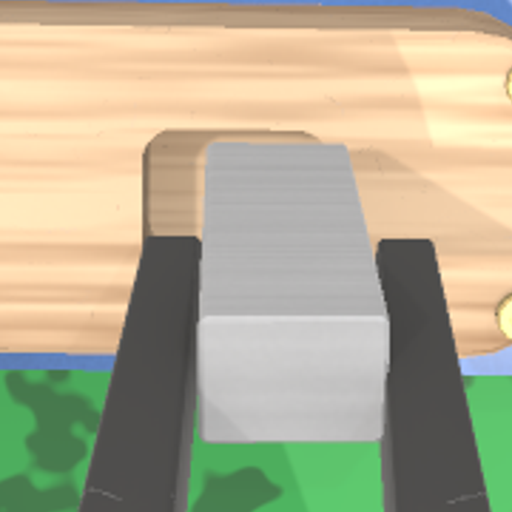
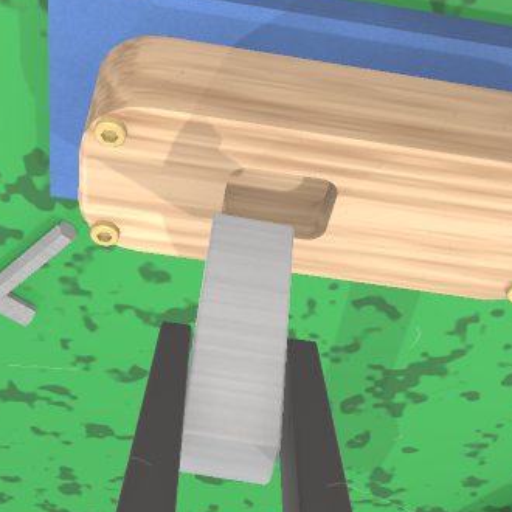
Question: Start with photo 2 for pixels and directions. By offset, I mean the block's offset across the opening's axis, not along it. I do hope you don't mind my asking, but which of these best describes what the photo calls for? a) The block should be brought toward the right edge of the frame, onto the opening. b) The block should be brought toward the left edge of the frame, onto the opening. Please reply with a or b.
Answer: a

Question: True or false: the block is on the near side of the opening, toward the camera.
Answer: False

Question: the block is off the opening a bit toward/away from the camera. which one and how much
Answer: away, 2.5 mm

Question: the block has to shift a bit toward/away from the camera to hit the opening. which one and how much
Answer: toward, 2.5 mm

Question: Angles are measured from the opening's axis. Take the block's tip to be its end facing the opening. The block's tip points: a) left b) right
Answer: b

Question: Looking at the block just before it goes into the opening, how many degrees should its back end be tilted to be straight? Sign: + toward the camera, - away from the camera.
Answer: -5°

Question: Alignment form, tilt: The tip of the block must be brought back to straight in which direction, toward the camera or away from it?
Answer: The tip must be brought back 5° toward the camera.

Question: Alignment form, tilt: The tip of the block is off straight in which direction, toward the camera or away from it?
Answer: The tip is off straight by 5° away from the camera.
